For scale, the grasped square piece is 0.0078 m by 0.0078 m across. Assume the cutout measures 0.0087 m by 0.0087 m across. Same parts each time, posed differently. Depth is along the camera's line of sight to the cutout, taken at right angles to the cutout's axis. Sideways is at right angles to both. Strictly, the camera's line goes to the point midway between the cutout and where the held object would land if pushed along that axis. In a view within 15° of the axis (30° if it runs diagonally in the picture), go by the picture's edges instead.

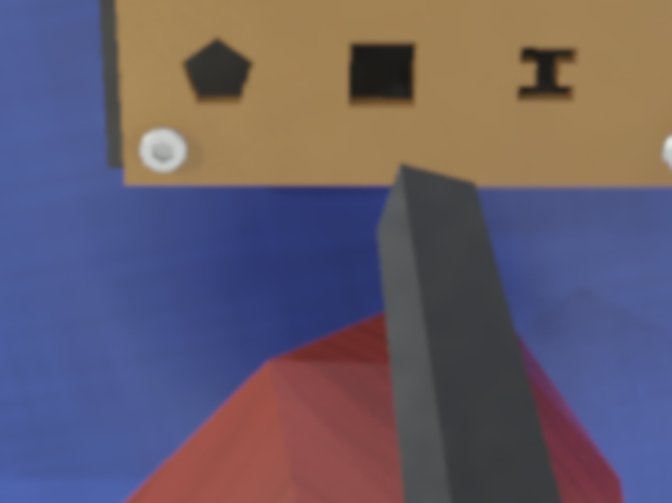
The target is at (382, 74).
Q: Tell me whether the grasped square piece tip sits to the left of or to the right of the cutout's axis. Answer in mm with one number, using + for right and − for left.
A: 1
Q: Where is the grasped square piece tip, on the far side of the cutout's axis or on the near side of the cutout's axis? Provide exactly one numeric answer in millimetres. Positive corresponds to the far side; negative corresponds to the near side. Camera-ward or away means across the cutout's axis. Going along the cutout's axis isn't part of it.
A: 1
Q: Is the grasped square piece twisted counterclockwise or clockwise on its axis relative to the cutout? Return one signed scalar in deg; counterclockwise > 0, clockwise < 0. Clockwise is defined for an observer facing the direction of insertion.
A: -15
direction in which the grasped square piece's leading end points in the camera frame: [0.03, -0.39, 0.92]

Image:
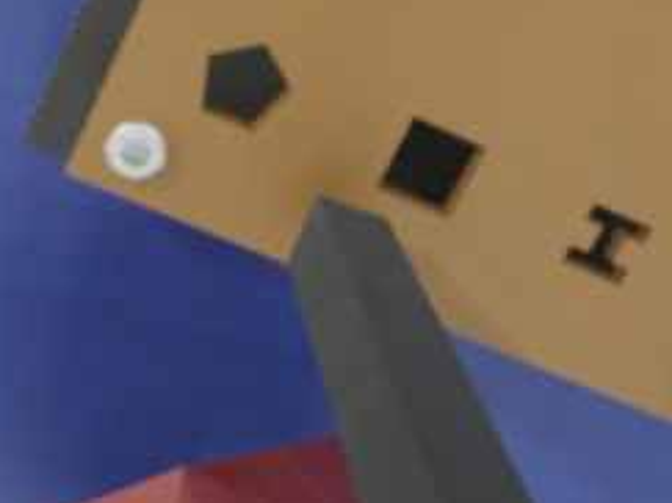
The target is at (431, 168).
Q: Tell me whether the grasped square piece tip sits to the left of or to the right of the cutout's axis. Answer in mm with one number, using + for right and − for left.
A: -12
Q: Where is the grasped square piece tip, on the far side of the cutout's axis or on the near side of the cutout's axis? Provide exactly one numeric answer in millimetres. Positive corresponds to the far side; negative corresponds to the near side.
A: 1
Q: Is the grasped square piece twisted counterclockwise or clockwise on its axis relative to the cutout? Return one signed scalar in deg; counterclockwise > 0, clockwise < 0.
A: 3
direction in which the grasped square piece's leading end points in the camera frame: [-0.12, -0.33, 0.94]

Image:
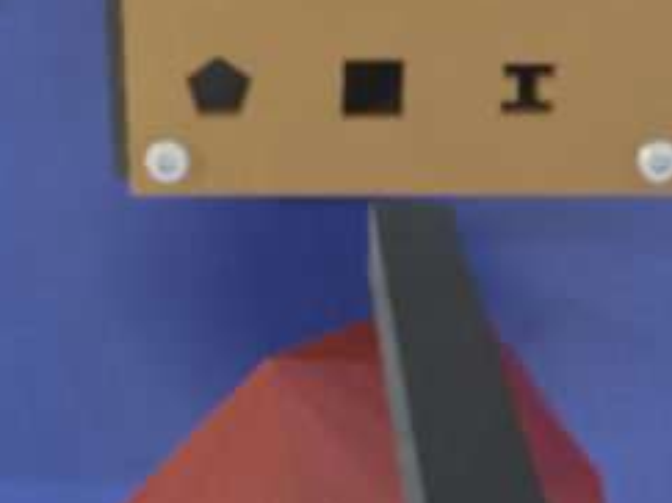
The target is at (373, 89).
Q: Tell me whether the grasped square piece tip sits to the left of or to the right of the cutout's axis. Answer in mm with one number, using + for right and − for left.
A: 0
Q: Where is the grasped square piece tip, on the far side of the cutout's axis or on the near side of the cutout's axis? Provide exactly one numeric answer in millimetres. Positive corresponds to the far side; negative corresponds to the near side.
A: 0
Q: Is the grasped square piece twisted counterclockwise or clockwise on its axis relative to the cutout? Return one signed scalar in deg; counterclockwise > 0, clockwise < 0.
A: 0
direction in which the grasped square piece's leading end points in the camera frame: [0.00, -0.33, 0.94]

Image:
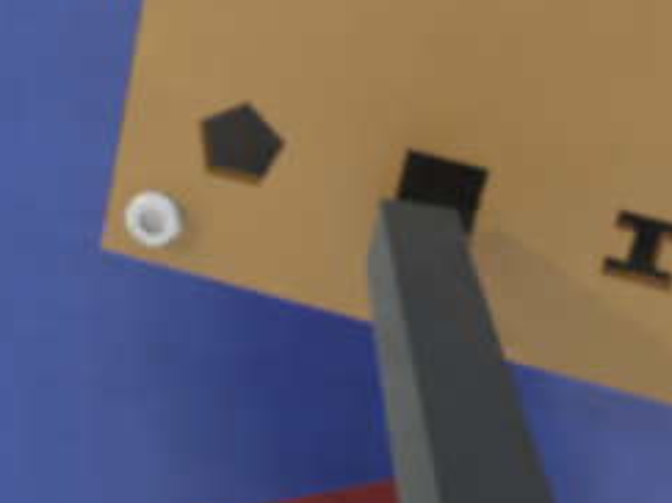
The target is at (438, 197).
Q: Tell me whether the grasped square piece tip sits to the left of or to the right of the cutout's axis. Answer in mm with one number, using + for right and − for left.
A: -2
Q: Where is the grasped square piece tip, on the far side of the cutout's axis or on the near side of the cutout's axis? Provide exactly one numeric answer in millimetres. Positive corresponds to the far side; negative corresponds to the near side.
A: 3
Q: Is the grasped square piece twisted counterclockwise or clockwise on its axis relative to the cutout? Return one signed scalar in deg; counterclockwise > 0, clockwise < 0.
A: 1
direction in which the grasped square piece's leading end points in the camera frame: [0.00, -0.33, 0.94]

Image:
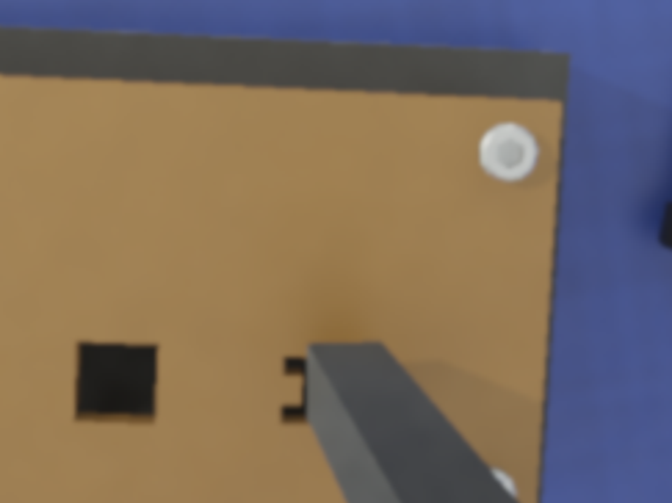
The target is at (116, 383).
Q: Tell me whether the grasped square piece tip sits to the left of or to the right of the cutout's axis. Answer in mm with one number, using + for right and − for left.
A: 24
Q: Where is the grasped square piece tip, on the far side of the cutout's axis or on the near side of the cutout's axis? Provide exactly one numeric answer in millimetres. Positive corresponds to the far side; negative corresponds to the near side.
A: -4
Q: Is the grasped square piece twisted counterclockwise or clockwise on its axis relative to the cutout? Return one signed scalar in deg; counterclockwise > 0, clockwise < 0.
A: 3
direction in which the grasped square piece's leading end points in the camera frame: [-0.11, -0.05, 0.99]

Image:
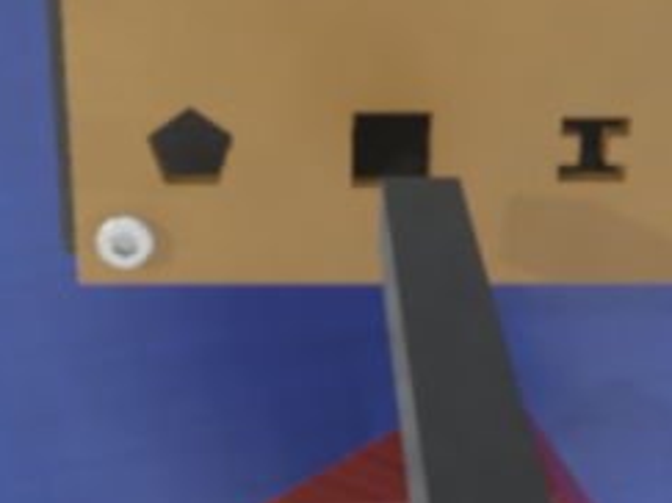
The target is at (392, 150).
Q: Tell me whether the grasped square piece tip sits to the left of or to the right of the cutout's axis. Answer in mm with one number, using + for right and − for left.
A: 1
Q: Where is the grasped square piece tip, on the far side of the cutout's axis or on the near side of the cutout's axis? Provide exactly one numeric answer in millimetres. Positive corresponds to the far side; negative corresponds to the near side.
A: 3
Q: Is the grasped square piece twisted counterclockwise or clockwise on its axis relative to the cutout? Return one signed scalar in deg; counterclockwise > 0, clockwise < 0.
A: 0
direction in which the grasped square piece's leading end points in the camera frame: [0.02, -0.38, 0.93]

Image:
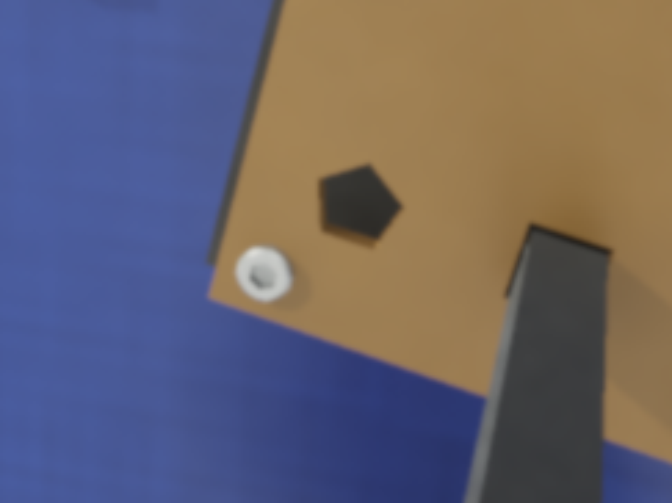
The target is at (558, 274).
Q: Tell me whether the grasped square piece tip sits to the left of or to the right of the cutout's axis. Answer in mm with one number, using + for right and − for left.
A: 0
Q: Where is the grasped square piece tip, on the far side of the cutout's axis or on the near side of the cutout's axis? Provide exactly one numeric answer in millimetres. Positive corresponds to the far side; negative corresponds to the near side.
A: 0
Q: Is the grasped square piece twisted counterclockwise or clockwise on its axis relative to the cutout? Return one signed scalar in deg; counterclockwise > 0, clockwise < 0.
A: 0
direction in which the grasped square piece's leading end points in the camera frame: [0.25, -0.26, 0.93]

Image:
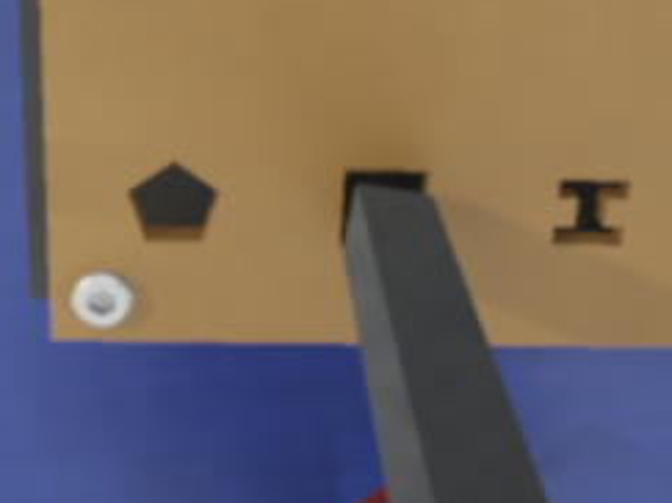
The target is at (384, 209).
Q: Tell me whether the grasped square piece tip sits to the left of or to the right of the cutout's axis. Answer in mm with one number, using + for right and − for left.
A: 0
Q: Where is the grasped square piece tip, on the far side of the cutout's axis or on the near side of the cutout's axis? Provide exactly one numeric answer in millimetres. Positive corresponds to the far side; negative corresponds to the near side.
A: 0
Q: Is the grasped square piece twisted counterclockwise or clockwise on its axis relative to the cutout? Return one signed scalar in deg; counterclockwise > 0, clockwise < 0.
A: -8
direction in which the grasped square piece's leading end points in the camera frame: [-0.04, -0.36, 0.93]
